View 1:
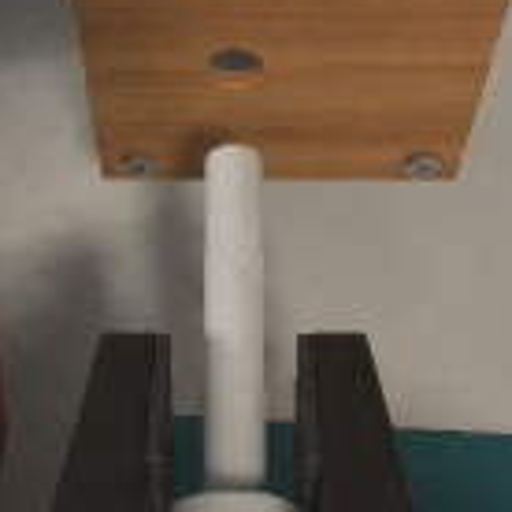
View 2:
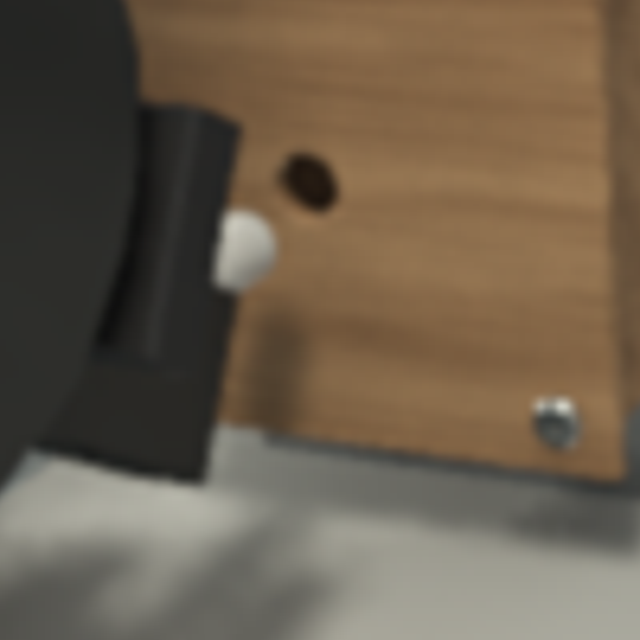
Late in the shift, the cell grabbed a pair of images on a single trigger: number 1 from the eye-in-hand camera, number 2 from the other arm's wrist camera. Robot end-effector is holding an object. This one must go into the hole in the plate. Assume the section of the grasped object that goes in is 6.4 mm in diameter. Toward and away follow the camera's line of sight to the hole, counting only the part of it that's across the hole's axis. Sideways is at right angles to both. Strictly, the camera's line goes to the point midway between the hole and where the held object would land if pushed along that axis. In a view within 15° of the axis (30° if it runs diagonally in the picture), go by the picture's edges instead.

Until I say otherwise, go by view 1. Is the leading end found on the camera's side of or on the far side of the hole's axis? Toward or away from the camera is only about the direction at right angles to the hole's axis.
far side
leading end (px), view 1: (233, 158)
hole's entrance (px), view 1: (234, 68)
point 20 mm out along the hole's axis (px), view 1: (234, 213)
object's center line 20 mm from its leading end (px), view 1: (233, 312)
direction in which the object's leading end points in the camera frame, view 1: [0.00, -0.87, 0.50]
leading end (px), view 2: (247, 245)
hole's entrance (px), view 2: (305, 187)
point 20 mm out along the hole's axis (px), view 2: (199, 255)
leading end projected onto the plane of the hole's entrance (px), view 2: (306, 206)
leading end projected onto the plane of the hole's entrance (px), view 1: (233, 78)

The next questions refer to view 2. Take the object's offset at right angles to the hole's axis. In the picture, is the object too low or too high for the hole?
It's too low in the picture.

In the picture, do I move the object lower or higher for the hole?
Move it higher in the picture.
